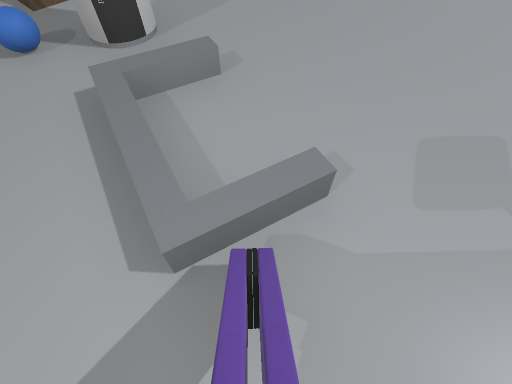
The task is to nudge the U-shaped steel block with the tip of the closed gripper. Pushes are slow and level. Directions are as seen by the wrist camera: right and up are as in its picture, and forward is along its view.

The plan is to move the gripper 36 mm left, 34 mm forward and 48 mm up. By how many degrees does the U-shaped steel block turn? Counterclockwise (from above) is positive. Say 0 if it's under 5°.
0

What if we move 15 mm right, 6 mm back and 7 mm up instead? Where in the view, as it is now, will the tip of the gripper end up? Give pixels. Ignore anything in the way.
[287, 259]
